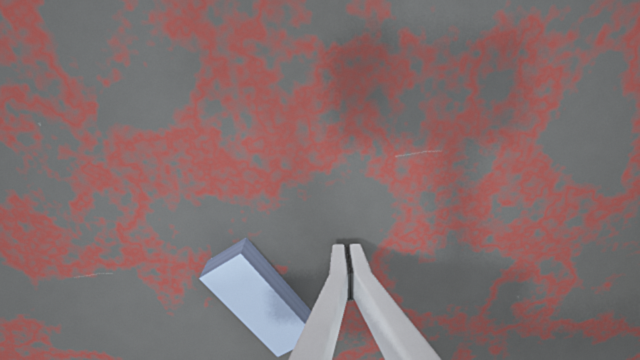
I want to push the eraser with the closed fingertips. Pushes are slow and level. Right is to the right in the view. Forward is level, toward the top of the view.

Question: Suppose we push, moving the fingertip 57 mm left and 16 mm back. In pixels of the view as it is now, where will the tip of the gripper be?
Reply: (215, 287)

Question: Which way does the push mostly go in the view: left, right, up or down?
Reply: left

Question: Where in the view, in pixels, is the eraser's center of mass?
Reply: (262, 299)

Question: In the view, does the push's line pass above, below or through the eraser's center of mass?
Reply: Above it

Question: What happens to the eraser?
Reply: It slides, and turns counterclockwise by about 45° (seen from above).
